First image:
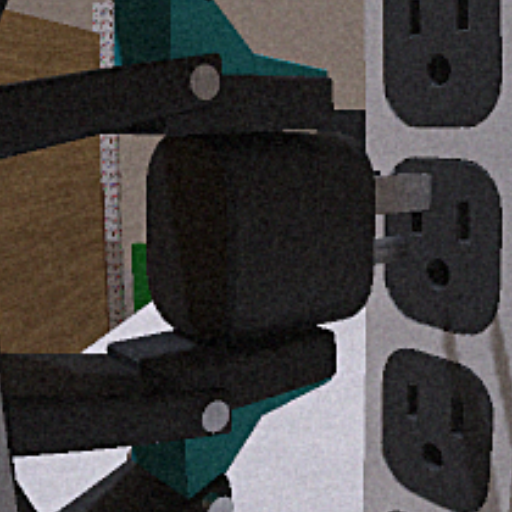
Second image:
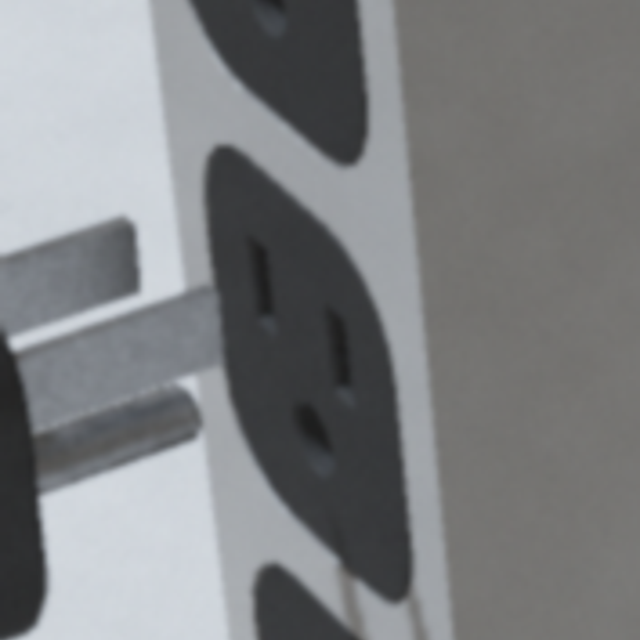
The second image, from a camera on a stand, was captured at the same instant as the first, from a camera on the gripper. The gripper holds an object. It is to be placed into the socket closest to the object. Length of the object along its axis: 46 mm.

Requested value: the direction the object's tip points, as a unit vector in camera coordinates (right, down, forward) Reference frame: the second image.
[0.78, -0.32, 0.54]
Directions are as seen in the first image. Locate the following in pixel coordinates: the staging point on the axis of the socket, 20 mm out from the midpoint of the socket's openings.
(360, 258)
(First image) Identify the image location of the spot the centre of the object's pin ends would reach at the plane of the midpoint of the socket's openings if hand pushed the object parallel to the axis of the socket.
(438, 211)
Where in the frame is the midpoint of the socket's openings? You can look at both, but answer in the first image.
(438, 245)
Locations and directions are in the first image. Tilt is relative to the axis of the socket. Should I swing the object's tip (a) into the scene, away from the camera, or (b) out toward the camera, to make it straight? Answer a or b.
b
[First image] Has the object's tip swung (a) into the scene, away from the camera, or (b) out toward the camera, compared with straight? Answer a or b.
a
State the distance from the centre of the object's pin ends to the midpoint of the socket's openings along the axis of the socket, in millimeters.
9.8 mm
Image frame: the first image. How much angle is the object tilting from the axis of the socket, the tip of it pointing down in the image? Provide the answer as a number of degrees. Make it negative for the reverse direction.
1.1
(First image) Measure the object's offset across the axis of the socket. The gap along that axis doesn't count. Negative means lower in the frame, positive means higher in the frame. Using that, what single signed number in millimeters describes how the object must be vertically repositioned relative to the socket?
-6.4 mm
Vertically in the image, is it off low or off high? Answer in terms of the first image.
High
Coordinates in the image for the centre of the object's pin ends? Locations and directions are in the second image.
(183, 344)
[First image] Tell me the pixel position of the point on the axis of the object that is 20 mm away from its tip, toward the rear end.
(318, 224)
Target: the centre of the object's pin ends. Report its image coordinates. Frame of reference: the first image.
(401, 216)
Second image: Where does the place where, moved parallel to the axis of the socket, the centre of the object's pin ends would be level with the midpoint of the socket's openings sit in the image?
(298, 304)
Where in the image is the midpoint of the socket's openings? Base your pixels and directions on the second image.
(306, 376)
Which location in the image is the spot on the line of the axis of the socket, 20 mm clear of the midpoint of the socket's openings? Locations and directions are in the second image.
(71, 459)
